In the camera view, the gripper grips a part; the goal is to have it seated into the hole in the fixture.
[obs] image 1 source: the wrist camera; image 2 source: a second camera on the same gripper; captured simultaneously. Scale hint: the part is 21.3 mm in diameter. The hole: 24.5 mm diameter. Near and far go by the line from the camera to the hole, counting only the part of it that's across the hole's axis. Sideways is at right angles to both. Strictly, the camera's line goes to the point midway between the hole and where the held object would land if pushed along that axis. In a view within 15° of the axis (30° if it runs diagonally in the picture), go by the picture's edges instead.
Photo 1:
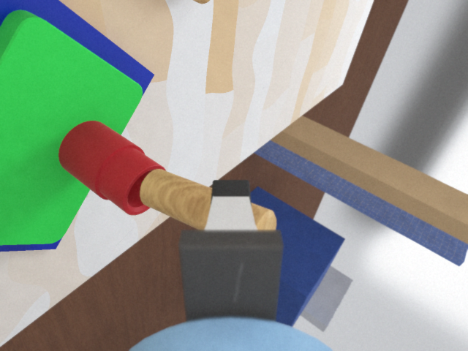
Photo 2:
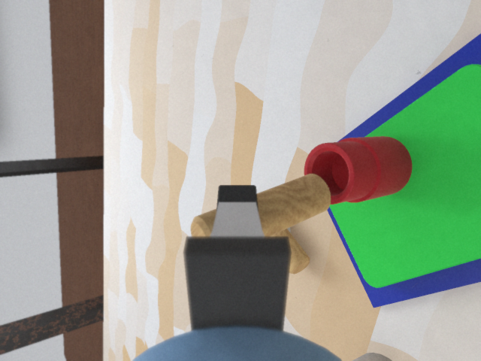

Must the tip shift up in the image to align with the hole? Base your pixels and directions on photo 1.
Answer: no
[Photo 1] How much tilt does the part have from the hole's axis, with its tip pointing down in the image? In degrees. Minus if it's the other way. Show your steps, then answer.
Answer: Tip at (152, 186)
30 mm back along its center line: (194, 204)
If it were straight, that would be at (193, 215)
The difference has a component of 9.9 px up in the image
At about 1.99 px/mm, that's 9.9 / 1.99 = 5.0 mm
Its back end leans asin(5.0 / 30) = 10° that way, so its tip points down in the image
=> 10
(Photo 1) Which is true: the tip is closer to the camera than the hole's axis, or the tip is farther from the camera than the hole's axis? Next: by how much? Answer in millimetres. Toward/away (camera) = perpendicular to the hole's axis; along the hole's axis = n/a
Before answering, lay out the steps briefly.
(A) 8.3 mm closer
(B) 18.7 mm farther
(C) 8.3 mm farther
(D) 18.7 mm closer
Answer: Photo 1: tip at (152, 186), hole at (146, 190)
Photo 2: tip at (318, 191), hole at (327, 173)
Let g be the gap along the axis, d the offset away from photo 1's camera, and s the offset downward in photo 1
s ≈ -3.6 mm
In photo 1 it looks 1.0 mm out along the axis: 0.84 g + 0.54 d + 0.01 s = 1.0
In photo 2 it looks 8.8 mm across the axis (down is positive): -0.99 d - 0.15 s = 8.8
Solving: g = 6.6 mm, d = -8.3 mm
=> A
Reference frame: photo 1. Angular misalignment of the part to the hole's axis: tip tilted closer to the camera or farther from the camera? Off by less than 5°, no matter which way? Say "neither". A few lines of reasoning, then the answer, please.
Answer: Tip at (152, 186)
30 mm back along its center line: (194, 204)
If it were straight, that would be at (193, 215)
The difference has a component of 3.6 px closer to the camera
At about 0.83 px/mm, that's 3.6 / 0.83 = 4.3 mm
Its back end leans asin(4.3 / 30) = 8° that way, so its tip points farther from the camera
=> farther
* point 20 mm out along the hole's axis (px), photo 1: (171, 208)
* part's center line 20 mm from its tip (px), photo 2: (289, 203)
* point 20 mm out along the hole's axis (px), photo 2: (302, 177)
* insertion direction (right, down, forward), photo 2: [0.79, -0.10, 0.61]
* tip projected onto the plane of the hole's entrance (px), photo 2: (326, 190)
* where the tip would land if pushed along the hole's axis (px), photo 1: (143, 180)
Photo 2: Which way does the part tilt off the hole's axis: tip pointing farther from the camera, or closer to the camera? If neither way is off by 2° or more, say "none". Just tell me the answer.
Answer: closer
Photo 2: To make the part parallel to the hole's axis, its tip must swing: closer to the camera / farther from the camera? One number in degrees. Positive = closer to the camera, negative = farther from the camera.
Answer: -9
